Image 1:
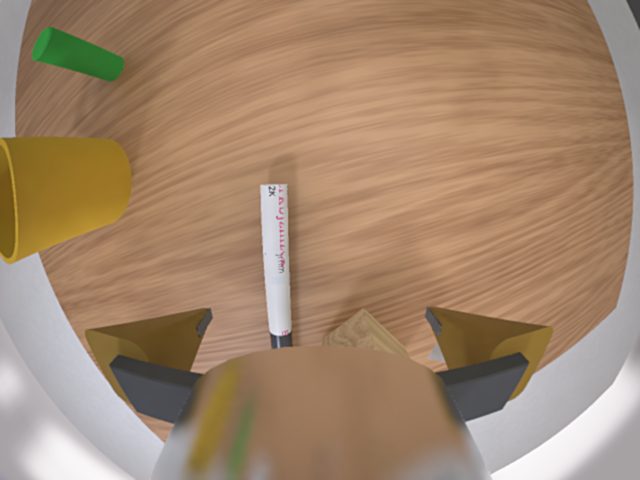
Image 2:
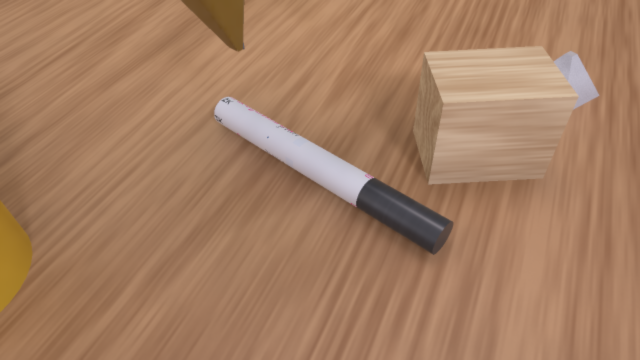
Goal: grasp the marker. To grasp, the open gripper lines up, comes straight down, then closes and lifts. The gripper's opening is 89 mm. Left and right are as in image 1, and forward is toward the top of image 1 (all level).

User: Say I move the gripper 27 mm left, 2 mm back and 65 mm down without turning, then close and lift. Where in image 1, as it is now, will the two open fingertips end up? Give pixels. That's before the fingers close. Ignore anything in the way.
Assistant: (212, 262) and (346, 262)

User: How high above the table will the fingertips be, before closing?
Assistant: 7 mm

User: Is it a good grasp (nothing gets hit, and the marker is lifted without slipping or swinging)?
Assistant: Yes

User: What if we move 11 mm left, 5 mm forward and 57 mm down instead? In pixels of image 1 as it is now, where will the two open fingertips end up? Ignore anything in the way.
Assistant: (229, 257) and (374, 256)

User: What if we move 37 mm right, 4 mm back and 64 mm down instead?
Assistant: (306, 266) and (437, 264)
